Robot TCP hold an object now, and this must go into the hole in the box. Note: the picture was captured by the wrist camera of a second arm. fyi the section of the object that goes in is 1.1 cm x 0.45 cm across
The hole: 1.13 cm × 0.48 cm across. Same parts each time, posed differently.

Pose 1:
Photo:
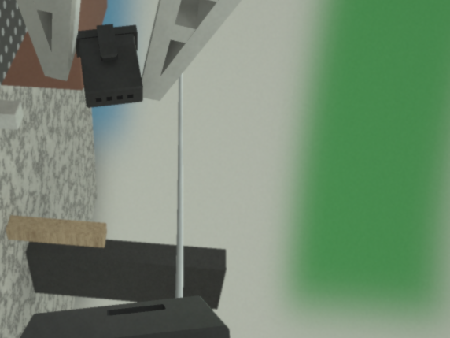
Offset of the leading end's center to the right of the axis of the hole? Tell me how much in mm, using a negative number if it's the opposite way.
0.0
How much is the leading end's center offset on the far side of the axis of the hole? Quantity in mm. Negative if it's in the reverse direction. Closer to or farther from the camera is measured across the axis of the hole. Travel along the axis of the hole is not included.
0.0
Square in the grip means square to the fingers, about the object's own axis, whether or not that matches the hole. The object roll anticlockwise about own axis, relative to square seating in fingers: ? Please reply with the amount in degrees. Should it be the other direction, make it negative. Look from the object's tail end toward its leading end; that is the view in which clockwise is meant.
-9
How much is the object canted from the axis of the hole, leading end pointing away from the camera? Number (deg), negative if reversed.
-31
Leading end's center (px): (114, 98)
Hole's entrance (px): (135, 309)

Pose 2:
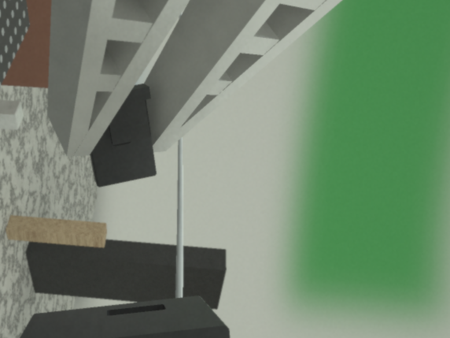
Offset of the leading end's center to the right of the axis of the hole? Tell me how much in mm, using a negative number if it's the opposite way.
0.5
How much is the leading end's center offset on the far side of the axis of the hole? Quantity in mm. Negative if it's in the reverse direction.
-4.4
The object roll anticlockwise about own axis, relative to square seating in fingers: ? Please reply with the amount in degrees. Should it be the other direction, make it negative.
-27
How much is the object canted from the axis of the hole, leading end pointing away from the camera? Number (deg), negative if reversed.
19
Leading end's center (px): (125, 178)
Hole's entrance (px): (135, 309)

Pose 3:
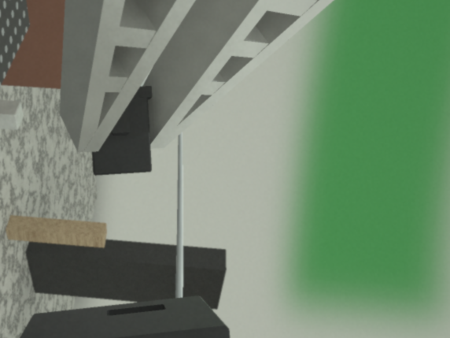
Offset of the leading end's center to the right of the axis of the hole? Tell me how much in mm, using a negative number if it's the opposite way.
0.0
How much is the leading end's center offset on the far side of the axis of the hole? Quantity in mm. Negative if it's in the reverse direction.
-0.1
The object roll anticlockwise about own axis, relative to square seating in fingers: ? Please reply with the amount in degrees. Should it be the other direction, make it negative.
-31
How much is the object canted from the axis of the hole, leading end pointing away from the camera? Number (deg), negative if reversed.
2
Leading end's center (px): (122, 173)
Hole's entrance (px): (135, 309)

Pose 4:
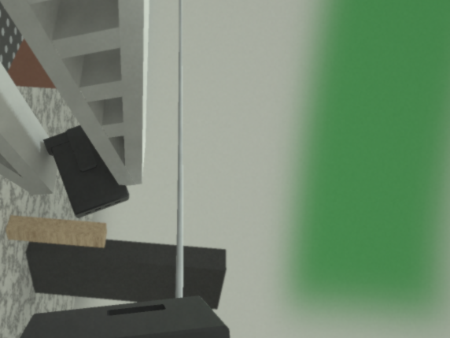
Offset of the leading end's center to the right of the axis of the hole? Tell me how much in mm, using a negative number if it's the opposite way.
-4.3
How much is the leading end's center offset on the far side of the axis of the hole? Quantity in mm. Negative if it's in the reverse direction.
-0.3
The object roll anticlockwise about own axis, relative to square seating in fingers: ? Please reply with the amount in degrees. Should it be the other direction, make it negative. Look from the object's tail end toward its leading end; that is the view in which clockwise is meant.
20
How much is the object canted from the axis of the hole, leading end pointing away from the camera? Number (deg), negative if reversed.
-13
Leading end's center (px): (102, 207)
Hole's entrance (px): (135, 309)

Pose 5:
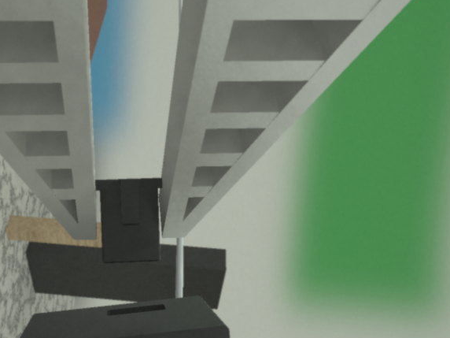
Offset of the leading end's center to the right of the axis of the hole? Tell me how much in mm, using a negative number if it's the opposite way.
0.0
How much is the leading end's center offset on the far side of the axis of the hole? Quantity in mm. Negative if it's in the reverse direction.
-0.1
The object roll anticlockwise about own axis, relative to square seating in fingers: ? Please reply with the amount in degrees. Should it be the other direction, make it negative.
0
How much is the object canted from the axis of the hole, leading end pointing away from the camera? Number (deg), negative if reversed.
0
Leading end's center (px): (131, 260)
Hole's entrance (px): (135, 309)

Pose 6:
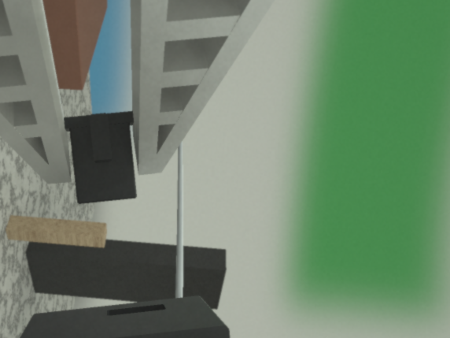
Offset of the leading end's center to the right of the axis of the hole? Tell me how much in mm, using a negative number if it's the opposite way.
-3.3
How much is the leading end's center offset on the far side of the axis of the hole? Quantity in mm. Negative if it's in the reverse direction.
-2.5
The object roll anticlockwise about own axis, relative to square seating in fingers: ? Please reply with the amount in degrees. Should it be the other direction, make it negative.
0
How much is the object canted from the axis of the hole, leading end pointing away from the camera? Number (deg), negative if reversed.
0
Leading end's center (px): (107, 201)
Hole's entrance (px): (135, 309)

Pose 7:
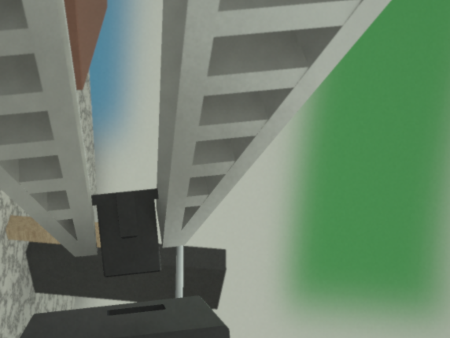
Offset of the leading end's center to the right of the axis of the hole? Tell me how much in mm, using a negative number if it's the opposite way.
0.0
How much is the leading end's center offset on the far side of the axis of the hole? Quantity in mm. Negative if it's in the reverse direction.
0.0
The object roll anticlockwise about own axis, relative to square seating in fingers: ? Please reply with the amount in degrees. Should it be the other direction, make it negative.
0
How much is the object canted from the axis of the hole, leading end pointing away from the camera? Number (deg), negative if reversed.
0
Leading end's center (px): (132, 272)
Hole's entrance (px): (135, 309)

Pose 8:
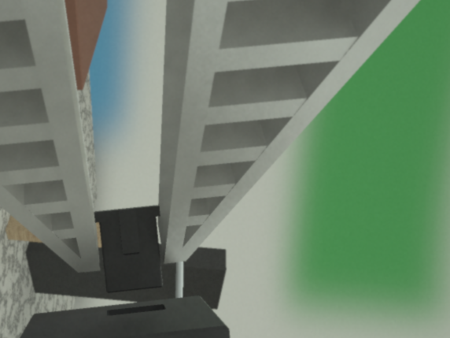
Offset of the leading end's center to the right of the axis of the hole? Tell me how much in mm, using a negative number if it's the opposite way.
0.1
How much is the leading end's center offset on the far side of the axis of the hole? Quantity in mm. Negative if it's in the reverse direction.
1.6
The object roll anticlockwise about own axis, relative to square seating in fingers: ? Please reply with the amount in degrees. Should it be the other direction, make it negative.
0
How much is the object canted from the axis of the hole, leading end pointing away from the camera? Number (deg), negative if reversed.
0
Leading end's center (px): (134, 288)
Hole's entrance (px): (135, 309)
